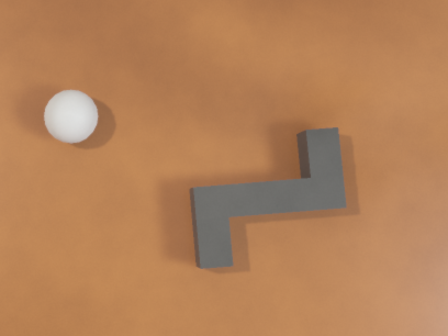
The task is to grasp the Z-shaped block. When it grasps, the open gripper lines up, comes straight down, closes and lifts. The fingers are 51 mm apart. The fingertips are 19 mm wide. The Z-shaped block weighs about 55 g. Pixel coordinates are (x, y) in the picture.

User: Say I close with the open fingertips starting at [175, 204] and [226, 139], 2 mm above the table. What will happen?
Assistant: A finger catches its edge, and pushes it aside.
